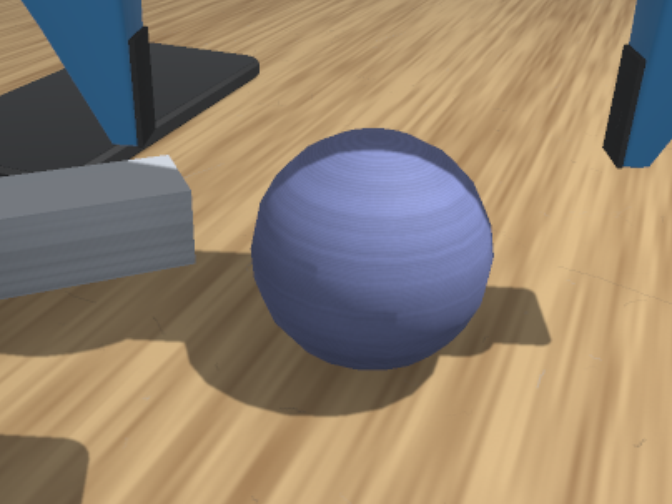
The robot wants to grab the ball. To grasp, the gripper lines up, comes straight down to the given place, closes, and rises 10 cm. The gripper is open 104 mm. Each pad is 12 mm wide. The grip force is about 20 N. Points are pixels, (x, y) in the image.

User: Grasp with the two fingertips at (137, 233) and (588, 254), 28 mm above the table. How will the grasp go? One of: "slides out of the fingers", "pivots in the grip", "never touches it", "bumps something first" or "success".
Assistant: success
